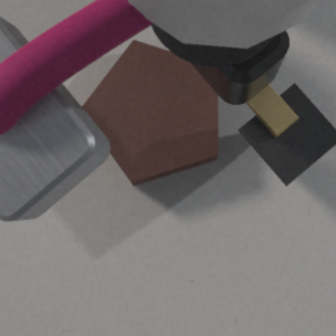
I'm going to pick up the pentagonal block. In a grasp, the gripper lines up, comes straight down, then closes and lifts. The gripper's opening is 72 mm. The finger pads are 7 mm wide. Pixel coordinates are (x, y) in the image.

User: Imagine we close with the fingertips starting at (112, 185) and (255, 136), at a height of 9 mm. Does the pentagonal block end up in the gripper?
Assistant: Yes.
